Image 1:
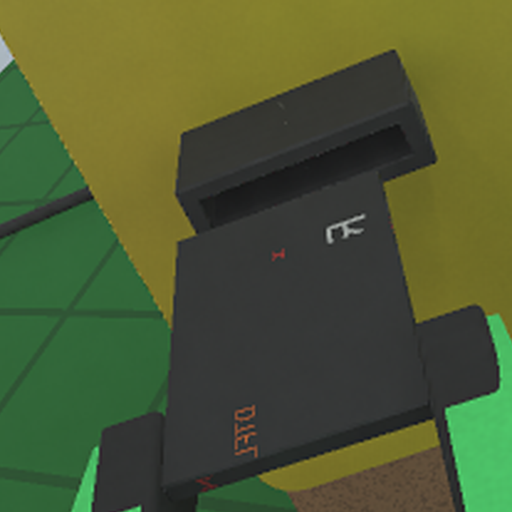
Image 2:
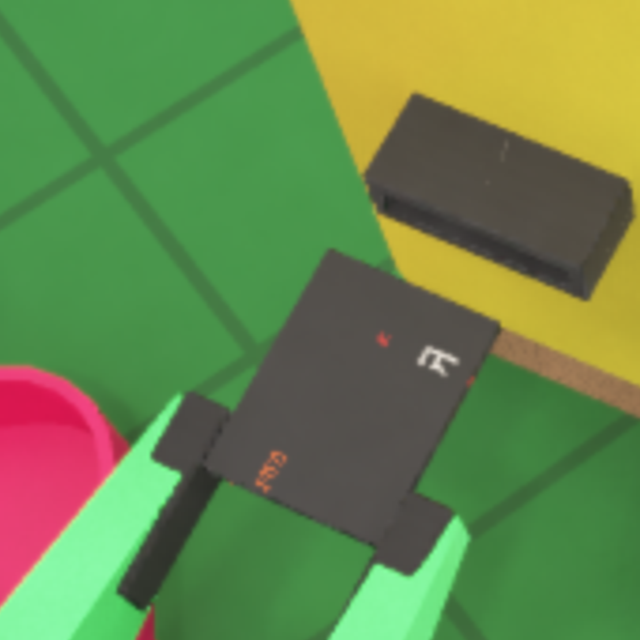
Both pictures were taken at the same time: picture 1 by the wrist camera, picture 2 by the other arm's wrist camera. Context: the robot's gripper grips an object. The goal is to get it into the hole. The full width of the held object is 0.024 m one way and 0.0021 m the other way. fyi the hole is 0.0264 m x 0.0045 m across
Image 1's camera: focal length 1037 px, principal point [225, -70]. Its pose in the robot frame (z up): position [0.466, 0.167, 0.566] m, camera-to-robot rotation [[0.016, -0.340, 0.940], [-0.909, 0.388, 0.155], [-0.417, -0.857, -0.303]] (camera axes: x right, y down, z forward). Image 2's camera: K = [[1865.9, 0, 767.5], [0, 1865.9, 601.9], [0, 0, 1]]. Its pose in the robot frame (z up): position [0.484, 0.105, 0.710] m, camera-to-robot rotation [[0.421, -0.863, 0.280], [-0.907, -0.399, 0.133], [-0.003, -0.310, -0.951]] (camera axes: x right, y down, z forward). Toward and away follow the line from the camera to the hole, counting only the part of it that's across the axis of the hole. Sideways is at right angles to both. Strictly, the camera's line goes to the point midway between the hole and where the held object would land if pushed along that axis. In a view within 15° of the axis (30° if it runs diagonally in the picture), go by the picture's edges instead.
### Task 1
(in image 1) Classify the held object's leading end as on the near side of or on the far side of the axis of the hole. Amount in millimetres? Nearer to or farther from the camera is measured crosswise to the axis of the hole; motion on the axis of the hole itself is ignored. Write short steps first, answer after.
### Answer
Image 1: leading end at [279, 212], hole at [305, 178]
Image 2: leading end at [415, 287], hole at [475, 240]
Let g be the gap along the axis, d the offset away from image 1's camera, and s the offset to the right in image 1
s ≈ -3.3 mm
In image 1 it looks 3.4 mm out along the axis: 0.55 g + 0.83 d + 0.02 s = 3.4
In image 2 it looks 8.7 mm out along the axis: 0.93 g + 0.37 d - 0.01 s = 8.7
Solving: g = 10.4 mm, d = -2.7 mm
Final answer: 2.7 mm to the near side

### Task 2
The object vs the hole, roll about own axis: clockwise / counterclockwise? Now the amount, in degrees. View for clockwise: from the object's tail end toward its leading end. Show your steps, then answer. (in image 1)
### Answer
Across its leading end, its midline runs from [181, 247] to [380, 176]
Matched to the hole, that would run from [182, 249] to [379, 174]
So it's rolled about 1° clockwise
Final answer: 1 degree clockwise

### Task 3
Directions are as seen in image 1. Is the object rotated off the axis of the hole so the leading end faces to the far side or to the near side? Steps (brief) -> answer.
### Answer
If it were straight, the object would be seen about 35° from end-on
It's seen about 37° from end-on
Its tail end leans 37 - 35 = 2° to the far side, so its leading end points to the near side
Final answer: near side

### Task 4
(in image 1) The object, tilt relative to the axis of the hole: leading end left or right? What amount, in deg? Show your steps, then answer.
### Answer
Leading end at [279, 212]
30 mm back along its center line: [296, 434]
If it were straight, that would be at [290, 424]
The difference has a component of 4.4 px right
At about 11.83 px/mm, that's 4.4 / 11.83 = 0.4 mm
Its tail end leans asin(0.4 / 30) = 1° that way, so its leading end points left
Final answer: 1 degree left
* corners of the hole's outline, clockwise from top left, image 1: [199, 202], [399, 124], [413, 154], [214, 230]
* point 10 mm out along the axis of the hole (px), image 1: [310, 228]
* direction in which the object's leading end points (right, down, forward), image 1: [0.00, -0.37, 0.93]
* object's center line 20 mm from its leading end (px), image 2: [338, 424]
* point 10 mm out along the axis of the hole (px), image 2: [438, 304]
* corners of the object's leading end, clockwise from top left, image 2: [328, 246], [500, 321], [503, 328], [332, 253]
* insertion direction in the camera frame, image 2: [0.42, -0.86, 0.28]
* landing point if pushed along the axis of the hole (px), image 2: [455, 219]
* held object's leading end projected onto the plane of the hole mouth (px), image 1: [276, 160]

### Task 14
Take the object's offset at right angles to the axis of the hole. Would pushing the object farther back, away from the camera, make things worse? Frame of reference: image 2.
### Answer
No

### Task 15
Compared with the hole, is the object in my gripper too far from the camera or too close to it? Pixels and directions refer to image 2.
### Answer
It's too close to the camera.
